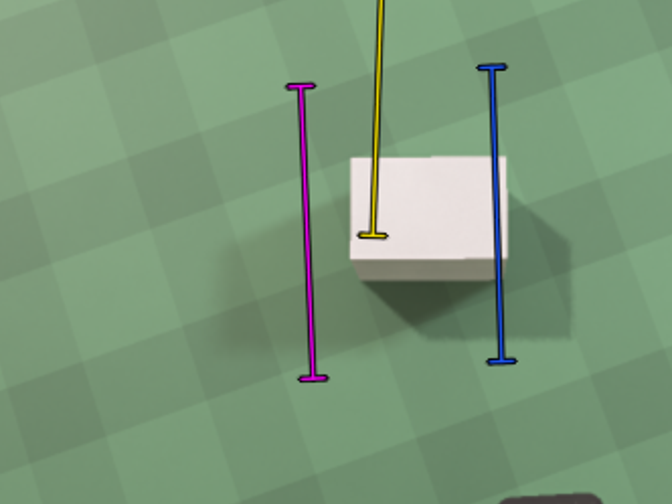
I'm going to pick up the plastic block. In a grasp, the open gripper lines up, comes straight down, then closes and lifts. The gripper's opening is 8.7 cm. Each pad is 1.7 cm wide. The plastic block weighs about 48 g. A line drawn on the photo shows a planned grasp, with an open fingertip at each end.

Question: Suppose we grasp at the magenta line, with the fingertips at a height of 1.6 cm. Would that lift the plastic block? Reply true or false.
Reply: false
